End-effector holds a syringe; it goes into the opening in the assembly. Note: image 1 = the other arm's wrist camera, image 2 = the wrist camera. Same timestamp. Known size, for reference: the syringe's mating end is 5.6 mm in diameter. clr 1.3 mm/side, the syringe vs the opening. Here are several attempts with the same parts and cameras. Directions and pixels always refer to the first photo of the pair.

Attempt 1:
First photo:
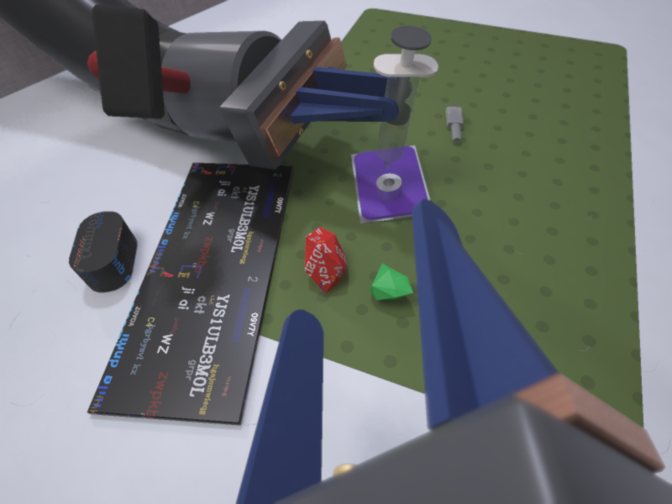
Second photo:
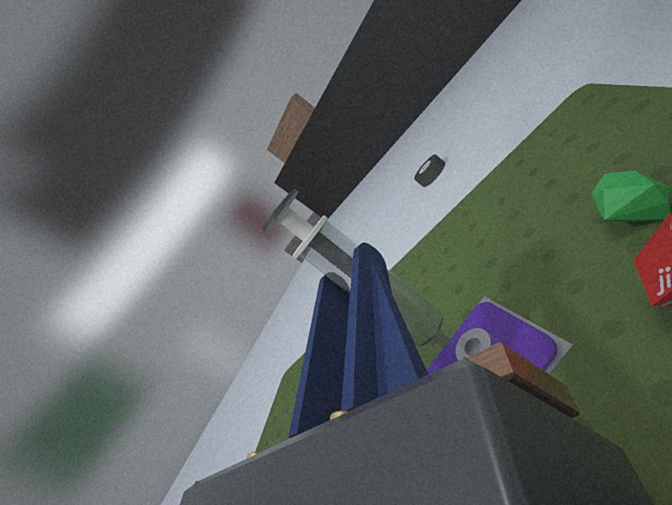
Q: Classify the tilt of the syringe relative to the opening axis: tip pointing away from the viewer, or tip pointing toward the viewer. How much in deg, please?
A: away, 2°
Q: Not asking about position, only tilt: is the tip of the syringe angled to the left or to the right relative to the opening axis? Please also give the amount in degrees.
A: left, 10°
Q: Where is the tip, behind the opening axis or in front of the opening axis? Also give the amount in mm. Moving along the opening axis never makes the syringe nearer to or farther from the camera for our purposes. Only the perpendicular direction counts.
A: behind, 5 mm
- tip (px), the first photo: (386, 166)
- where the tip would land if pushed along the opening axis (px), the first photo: (387, 177)
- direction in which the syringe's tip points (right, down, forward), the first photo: [-0.05, 0.56, 0.82]
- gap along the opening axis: 10 mm

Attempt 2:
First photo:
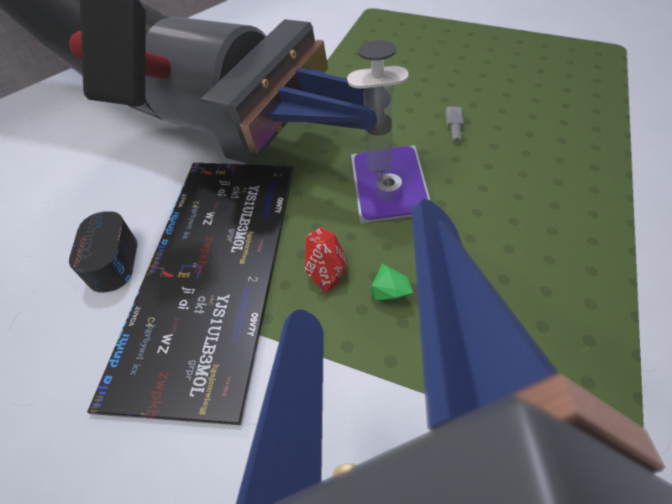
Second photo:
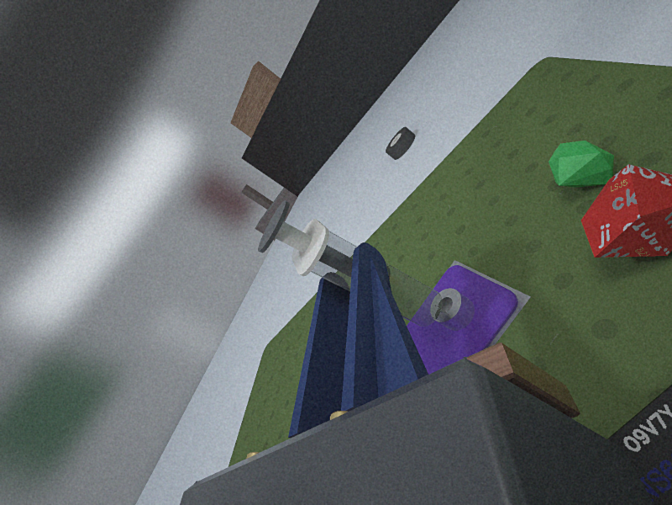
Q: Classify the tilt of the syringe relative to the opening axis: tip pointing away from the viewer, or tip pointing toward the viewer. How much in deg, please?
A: toward, 4°
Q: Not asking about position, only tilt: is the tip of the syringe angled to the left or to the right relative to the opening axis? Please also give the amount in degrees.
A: left, 2°
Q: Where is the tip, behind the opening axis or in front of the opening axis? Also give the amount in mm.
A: behind, 4 mm
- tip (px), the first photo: (379, 178)
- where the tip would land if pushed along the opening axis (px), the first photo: (379, 178)
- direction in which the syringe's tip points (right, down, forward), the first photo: [0.09, 0.65, 0.76]
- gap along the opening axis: 0 mm

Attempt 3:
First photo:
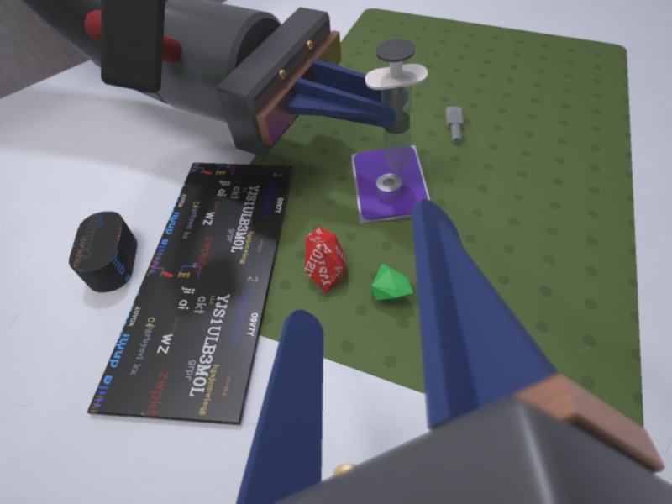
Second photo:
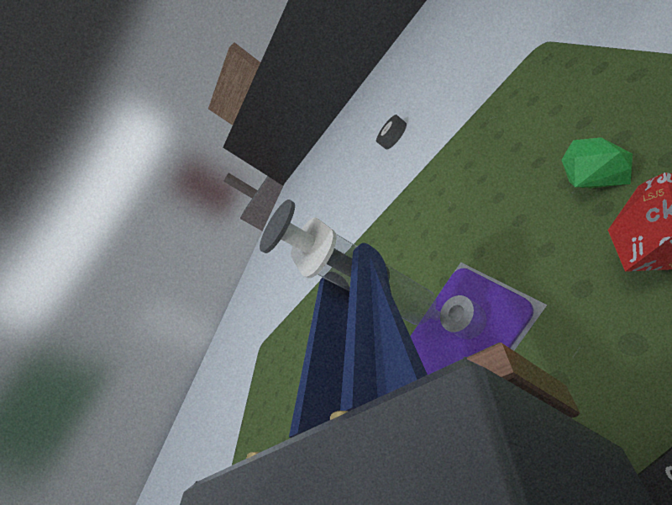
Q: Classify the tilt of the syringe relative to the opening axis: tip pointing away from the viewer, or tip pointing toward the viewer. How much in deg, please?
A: 0°
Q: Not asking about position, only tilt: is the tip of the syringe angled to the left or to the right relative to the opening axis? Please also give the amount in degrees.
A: 0°
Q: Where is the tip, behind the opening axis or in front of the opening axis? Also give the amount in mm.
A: behind, 7 mm
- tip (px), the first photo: (398, 173)
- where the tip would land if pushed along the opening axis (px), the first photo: (398, 174)
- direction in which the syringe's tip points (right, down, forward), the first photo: [0.12, 0.59, 0.80]
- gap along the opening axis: 1 mm

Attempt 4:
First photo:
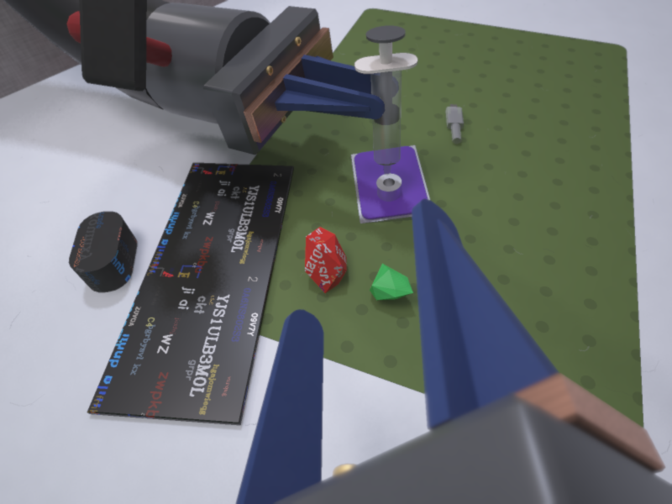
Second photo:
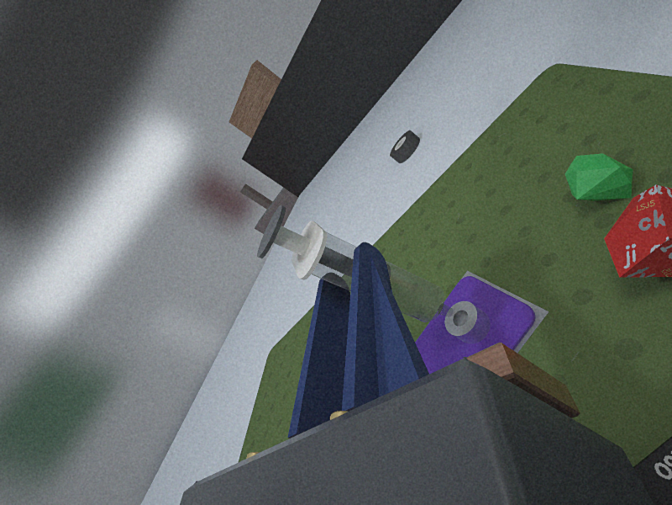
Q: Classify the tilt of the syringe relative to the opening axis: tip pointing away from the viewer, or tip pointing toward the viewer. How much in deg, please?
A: toward, 7°
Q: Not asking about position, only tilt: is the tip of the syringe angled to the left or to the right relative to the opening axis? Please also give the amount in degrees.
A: left, 2°
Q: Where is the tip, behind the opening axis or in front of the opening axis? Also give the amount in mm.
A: 0 mm
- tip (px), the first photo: (387, 173)
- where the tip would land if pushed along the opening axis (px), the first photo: (387, 182)
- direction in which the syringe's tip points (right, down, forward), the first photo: [0.09, 0.69, 0.72]
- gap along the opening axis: 8 mm
